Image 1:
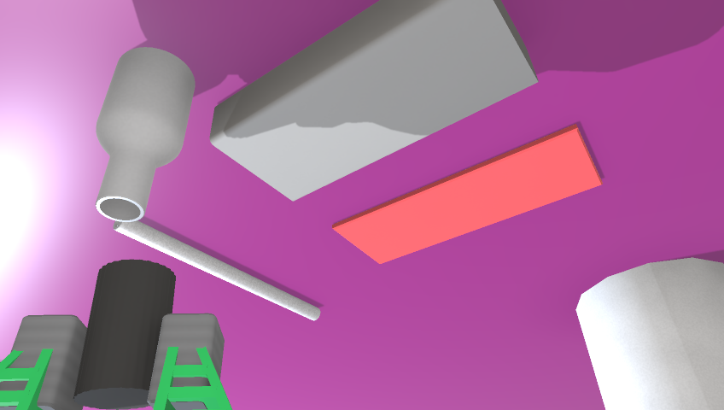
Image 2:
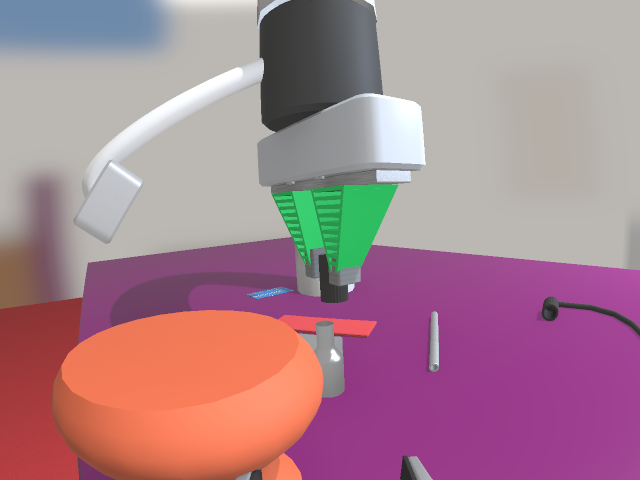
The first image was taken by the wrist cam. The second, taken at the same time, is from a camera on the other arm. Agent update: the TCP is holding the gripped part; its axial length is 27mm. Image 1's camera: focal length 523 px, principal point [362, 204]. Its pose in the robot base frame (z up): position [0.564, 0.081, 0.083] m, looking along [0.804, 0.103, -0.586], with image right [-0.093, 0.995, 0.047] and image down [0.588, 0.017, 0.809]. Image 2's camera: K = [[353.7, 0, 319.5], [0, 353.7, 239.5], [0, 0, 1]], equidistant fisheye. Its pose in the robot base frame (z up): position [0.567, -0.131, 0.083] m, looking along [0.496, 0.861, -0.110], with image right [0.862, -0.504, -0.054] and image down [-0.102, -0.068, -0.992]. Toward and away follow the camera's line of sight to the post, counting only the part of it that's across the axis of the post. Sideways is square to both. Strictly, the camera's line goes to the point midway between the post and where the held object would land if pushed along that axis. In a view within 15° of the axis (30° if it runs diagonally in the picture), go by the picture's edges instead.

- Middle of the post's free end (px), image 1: [120, 209]
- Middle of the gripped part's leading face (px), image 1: [137, 276]
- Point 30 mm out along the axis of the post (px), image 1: [85, 335]
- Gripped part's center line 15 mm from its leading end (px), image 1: [128, 339]
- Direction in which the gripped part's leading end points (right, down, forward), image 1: [-0.10, -0.83, 0.55]
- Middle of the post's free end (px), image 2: [324, 323]
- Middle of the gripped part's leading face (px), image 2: [334, 300]
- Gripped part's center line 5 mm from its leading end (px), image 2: [334, 291]
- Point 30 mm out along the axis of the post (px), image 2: [321, 273]
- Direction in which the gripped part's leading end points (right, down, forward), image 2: [0.06, 1.00, 0.04]
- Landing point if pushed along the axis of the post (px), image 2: [335, 318]
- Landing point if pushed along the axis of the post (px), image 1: [147, 233]
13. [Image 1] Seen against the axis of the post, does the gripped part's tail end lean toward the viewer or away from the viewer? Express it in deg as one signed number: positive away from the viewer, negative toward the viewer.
0.5
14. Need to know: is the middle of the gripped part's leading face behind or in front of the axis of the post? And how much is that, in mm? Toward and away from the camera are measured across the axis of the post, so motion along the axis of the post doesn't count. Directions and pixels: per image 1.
8 mm behind
